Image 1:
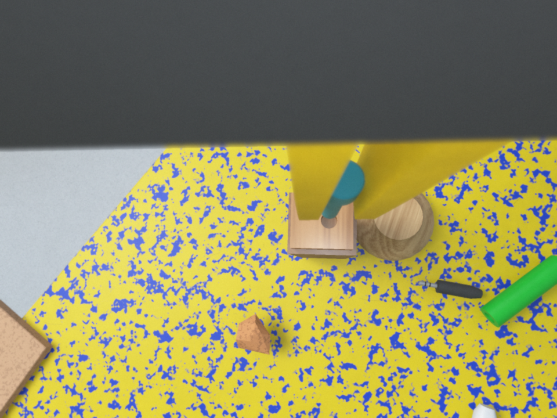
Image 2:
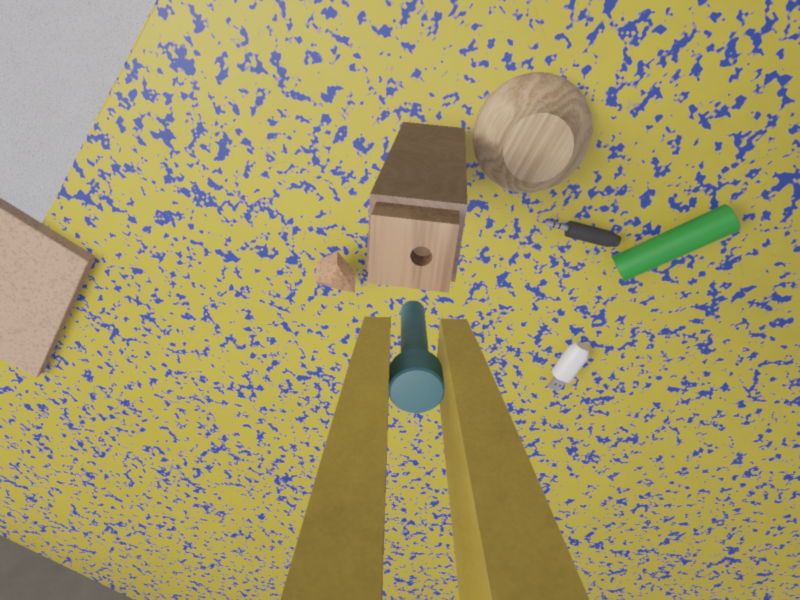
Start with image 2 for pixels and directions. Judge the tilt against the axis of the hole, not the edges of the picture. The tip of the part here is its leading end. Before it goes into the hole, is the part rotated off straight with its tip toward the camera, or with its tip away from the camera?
It's rotated with its tip away from the camera.
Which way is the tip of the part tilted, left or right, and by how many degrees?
Left, 5.4 degrees
